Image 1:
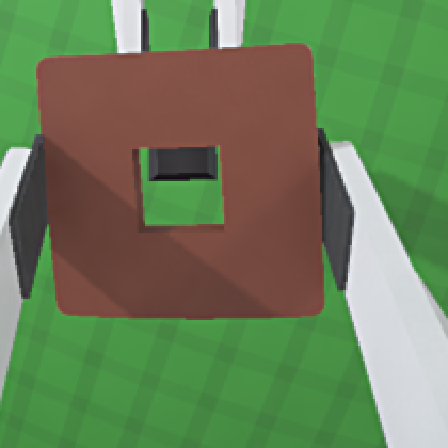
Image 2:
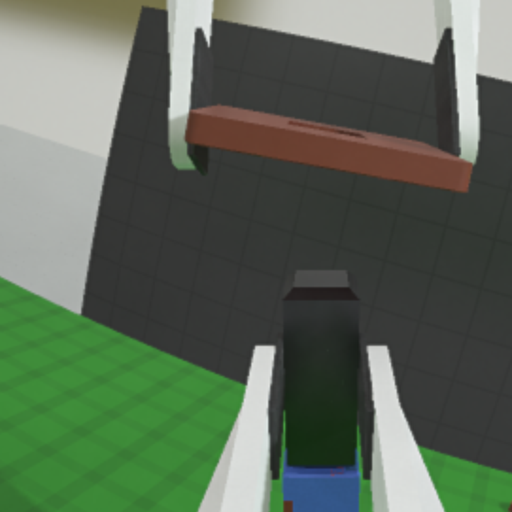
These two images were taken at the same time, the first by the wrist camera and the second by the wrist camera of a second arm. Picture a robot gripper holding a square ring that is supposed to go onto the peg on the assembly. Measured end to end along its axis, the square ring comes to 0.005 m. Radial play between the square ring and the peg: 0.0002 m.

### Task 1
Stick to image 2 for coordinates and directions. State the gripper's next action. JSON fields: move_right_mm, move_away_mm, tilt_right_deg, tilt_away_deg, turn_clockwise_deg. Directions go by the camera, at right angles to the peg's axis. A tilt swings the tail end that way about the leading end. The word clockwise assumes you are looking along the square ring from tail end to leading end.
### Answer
{"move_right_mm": -0.1, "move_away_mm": -3.3, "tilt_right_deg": -11, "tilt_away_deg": -2, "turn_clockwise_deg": 2}
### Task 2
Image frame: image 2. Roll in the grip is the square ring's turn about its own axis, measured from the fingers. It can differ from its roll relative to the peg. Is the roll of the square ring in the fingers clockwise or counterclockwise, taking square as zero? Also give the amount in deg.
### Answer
2.4° counterclockwise
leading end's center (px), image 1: x=183, y=184
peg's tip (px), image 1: x=182, y=148
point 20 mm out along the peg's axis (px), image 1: x=183, y=162
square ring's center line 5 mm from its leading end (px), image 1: x=178, y=190
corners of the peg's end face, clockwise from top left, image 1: x=156, y=124, x=207, y=123, x=208, y=172, x=157, y=173
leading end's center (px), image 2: x=321, y=154
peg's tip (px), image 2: x=321, y=278
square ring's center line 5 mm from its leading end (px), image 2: x=326, y=129
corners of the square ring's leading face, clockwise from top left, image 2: x=181, y=142, x=215, y=126, x=417, y=163, x=470, y=194
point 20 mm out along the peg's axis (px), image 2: x=321, y=178
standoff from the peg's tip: 24.1 mm
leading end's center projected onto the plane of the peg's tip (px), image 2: x=321, y=273
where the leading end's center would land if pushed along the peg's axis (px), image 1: x=182, y=164
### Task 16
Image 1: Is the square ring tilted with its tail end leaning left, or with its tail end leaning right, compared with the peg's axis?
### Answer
left
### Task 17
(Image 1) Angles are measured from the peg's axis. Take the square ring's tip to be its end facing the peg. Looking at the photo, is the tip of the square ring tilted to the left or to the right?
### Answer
To the right.
